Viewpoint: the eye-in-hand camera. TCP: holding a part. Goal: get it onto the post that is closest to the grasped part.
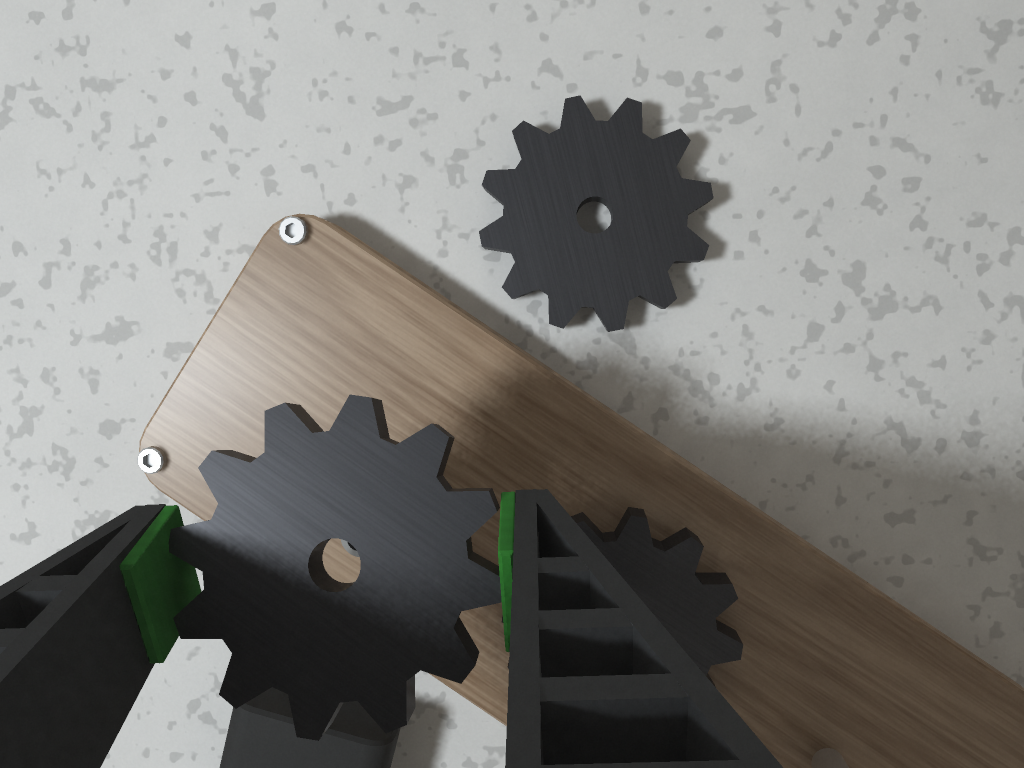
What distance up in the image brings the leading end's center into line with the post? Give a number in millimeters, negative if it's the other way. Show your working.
Leading end at [347, 557], post at [358, 539]
Gap along the axis ≈ 4.1 mm
Pushed straight on, it lands at [354, 549]
Its miss has a component of 10.3 px down in the image
Scale that way ≈ 6.21 px/mm
Offset = 10.3 / 6.21 = 1.7 mm
So: +1.7
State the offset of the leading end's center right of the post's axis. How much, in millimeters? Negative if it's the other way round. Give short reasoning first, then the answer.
Leading end at [347, 557], post at [358, 539]
Gap along the axis ≈ 4.1 mm
Pushed straight on, it lands at [354, 549]
Its miss has a component of 4.3 px left
Scale that way ≈ 6.25 px/mm
Offset = 4.3 / 6.25 = 0.7 mm
So: -0.7
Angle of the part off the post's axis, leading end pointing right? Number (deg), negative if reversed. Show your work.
Leading end at [347, 557]
10 mm back along its center line: [329, 568]
If it were straight, that would be at [327, 579]
The difference has a component of 1.9 px right
At about 7.02 px/mm, that's 1.9 / 7.02 = 0.3 mm
Its back end leans asin(0.3 / 10) = 2° that way, so its leading end points left
So: -2
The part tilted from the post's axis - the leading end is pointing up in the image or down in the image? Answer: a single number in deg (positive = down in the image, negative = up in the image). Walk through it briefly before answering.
Leading end at [347, 557]
10 mm back along its center line: [329, 568]
If it were straight, that would be at [327, 579]
The difference has a component of 11.0 px up in the image
At about 6.97 px/mm, that's 11.0 / 6.97 = 1.6 mm
Its back end leans asin(1.6 / 10) = 9° that way, so its leading end points down in the image
So: +9
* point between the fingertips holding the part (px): [347, 544]
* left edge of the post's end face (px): [346, 539]
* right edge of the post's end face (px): [370, 539]
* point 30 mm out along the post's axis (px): [292, 610]
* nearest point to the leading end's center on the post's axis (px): [351, 547]
